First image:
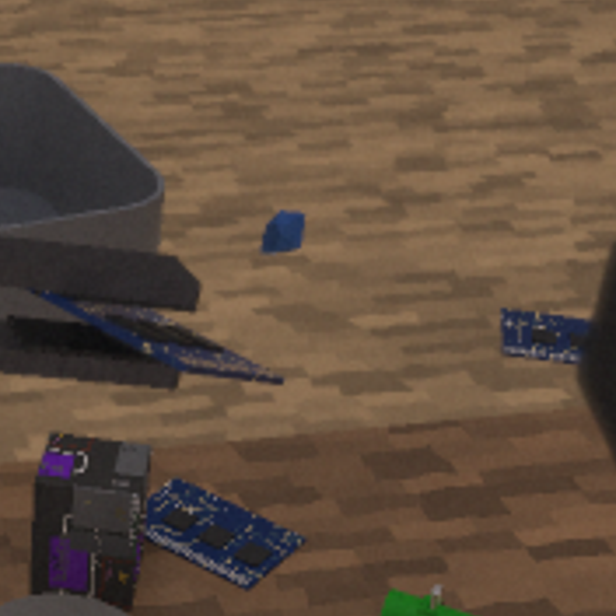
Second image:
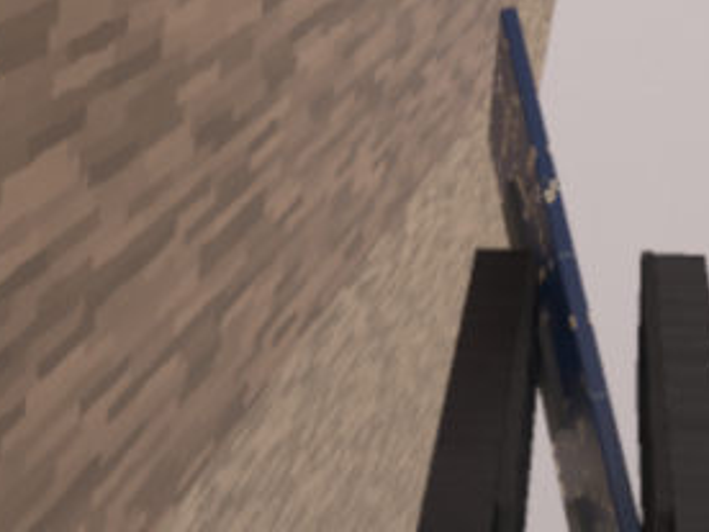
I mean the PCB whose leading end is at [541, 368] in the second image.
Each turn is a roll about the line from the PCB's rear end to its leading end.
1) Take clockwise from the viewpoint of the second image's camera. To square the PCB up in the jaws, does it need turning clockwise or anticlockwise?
clockwise
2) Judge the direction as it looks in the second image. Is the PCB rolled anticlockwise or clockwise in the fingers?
anticlockwise
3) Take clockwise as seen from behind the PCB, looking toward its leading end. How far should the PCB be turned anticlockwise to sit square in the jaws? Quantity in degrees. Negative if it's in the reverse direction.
-16
